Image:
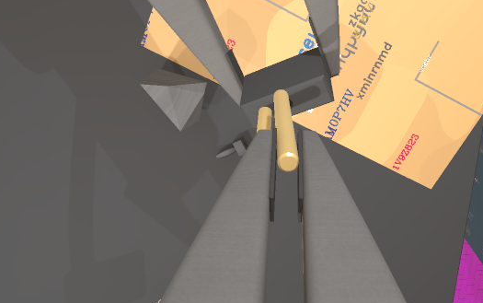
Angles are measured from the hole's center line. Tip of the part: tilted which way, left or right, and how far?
3° to the left
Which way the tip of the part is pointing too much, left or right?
It points too much to the left.
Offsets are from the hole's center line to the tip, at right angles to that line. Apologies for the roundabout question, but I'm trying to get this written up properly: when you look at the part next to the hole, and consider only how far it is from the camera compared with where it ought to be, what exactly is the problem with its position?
It's too close to the camera
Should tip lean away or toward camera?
toward
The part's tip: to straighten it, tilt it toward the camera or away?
Toward, by 13°.
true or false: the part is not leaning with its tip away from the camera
false
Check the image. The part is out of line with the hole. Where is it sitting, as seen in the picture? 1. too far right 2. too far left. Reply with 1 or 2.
2
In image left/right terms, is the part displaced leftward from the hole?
Yes
